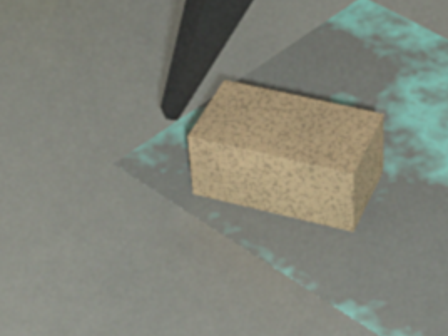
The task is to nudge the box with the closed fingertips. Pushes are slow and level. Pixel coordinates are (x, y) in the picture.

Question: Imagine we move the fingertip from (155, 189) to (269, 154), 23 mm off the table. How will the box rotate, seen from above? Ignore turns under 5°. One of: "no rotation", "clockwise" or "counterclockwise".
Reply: clockwise
